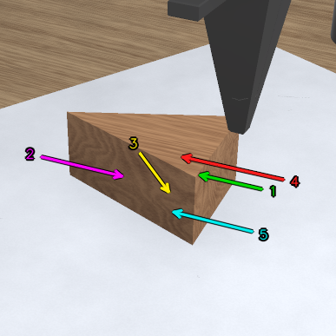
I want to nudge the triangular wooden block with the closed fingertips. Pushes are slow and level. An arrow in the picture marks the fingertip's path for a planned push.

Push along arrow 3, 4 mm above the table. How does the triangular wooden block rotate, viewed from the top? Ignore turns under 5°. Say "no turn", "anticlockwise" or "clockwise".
no turn
